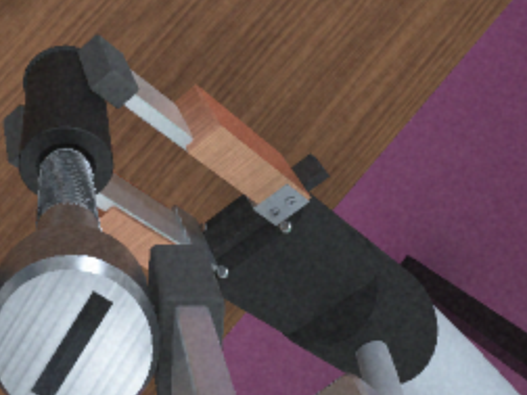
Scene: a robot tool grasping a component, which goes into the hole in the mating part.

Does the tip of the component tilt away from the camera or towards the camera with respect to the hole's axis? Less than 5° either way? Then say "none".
Away
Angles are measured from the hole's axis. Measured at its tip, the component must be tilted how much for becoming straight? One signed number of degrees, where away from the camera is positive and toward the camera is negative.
-19.0°
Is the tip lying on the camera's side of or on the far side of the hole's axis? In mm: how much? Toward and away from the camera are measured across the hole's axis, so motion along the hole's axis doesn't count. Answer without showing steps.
0.0 mm
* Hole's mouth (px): (65, 167)
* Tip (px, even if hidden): (65, 172)
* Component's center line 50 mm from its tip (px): (68, 259)
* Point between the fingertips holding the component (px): (70, 293)
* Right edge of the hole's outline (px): (92, 167)
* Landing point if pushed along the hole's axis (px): (65, 167)
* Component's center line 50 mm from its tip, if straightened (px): (67, 324)
